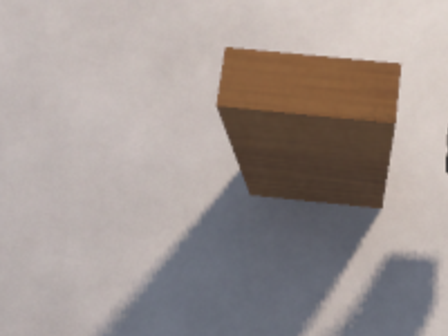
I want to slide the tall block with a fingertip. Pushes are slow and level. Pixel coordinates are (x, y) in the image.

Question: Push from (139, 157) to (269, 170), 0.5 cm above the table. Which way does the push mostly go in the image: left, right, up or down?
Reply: right

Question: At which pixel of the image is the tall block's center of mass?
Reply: (314, 139)

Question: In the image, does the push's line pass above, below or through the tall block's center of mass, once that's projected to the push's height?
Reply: Through it

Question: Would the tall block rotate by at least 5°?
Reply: No
